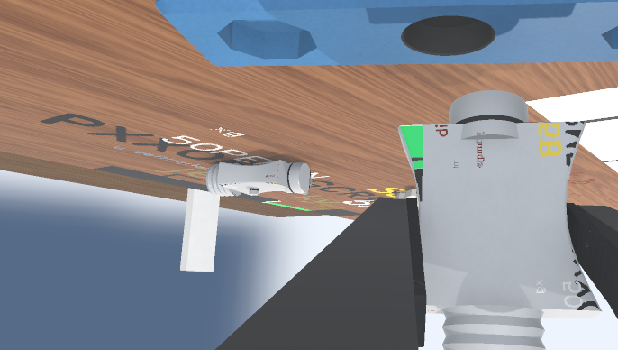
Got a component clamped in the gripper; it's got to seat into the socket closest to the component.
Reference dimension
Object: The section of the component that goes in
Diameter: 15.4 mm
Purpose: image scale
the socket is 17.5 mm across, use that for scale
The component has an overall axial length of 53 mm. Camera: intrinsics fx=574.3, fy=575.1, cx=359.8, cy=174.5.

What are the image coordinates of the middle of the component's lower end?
[487, 107]

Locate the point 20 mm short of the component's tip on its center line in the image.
[489, 203]

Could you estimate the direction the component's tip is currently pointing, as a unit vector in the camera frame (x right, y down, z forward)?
[0.05, -0.94, 0.33]

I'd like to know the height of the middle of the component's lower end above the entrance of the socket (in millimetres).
12.2

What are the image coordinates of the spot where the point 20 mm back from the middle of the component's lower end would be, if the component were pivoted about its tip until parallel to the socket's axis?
[487, 207]

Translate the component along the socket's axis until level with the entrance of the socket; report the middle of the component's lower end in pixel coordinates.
[487, 49]

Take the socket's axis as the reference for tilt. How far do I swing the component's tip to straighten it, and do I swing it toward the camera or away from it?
9°, toward the camera

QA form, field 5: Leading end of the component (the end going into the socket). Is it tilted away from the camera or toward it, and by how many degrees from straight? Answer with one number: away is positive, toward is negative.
9°

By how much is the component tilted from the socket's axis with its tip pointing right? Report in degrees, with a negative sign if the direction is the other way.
-1

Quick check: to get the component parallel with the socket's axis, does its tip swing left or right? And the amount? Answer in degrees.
1° right

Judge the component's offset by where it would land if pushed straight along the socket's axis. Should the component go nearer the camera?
Yes

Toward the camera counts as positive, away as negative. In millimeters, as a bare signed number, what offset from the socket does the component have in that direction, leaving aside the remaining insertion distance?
-6.7
